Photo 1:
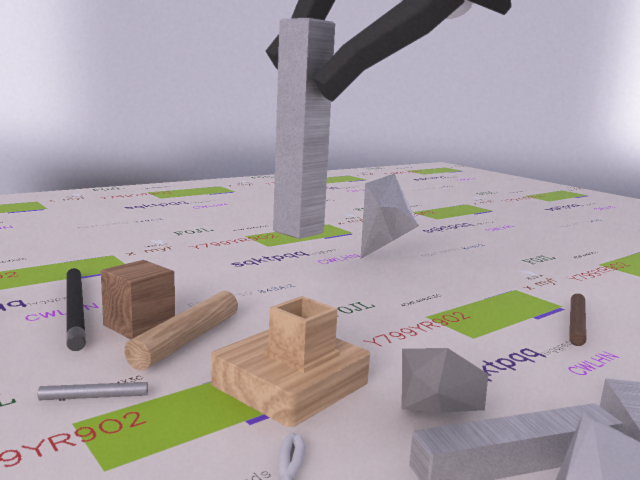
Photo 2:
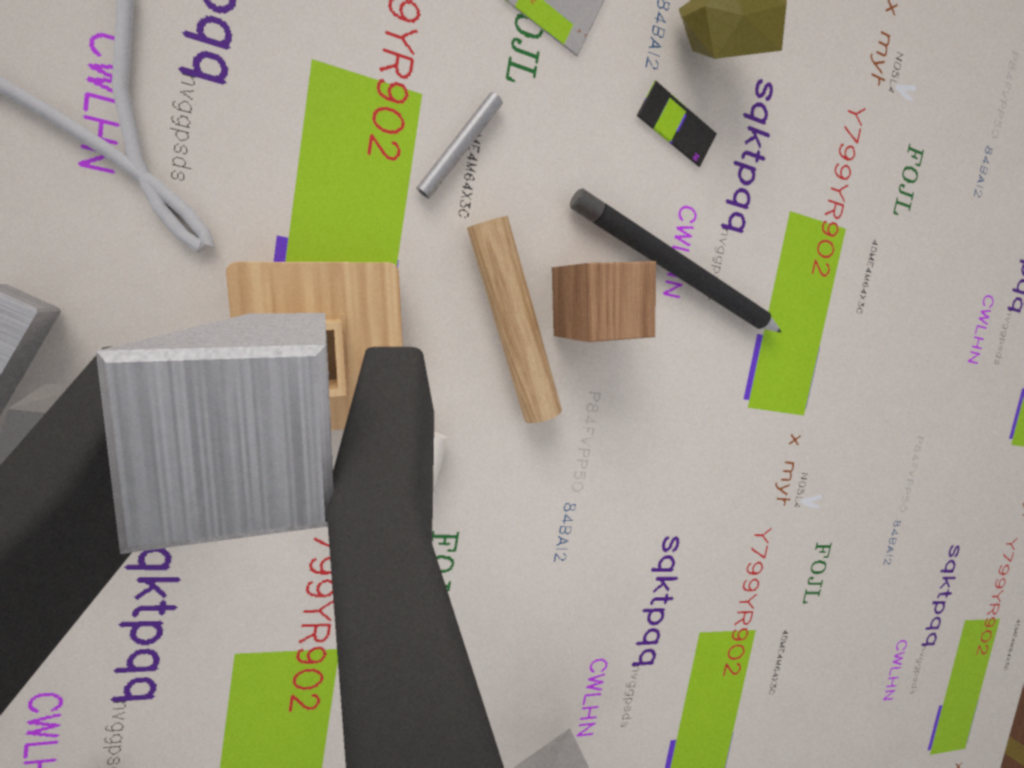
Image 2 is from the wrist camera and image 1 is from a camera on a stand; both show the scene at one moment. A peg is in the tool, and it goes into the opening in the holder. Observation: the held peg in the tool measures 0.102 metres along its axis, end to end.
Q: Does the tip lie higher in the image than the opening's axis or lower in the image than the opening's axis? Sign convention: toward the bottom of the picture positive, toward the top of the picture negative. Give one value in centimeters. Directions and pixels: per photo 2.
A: -0.9
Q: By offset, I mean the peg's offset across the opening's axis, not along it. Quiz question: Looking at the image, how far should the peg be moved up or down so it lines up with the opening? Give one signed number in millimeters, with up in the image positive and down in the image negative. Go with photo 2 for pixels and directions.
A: -9 mm
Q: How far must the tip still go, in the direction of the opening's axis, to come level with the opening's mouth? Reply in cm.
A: 4.3 cm
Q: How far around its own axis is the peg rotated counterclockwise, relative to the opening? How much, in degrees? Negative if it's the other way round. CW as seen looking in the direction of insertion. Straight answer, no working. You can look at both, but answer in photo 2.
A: -1
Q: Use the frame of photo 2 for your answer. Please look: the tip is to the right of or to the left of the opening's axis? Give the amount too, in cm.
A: Left, 0.1 cm
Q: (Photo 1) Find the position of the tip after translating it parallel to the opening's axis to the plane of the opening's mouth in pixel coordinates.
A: (294, 312)
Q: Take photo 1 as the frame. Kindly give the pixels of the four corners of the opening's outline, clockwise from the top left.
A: (276, 307), (302, 298), (331, 308), (305, 318)
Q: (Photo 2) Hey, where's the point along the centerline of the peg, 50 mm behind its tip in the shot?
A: (273, 373)
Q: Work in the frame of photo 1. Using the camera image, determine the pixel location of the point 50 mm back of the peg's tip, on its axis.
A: (302, 133)
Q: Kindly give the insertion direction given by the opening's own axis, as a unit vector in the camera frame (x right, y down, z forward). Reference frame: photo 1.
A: [-0.05, 0.96, 0.27]
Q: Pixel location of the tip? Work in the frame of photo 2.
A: (290, 347)
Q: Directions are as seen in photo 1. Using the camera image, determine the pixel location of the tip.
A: (298, 232)
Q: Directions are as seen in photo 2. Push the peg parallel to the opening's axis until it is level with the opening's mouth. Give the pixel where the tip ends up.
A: (297, 336)
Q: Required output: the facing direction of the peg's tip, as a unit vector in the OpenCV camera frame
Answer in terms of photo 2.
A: [-0.34, -0.15, 0.93]
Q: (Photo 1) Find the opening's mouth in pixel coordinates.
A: (303, 308)
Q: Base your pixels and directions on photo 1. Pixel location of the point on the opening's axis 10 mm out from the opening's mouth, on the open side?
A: (304, 290)
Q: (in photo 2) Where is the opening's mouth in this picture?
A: (304, 361)
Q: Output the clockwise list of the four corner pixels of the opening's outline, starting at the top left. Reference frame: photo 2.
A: (268, 331), (334, 329), (338, 388), (273, 393)
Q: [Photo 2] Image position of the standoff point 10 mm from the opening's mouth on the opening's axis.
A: (303, 364)
